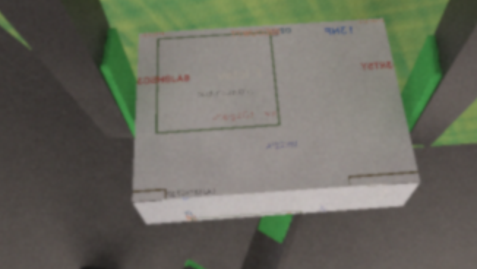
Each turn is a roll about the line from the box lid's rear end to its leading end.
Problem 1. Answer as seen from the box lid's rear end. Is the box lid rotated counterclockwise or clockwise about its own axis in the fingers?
counterclockwise
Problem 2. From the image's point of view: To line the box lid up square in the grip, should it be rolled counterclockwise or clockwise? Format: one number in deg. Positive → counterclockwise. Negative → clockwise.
-6
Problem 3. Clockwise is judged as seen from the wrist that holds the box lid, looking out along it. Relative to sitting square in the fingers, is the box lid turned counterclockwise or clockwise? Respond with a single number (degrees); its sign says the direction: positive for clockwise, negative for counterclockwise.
-6
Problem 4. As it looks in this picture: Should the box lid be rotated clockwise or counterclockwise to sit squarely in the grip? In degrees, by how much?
clockwise, 6°
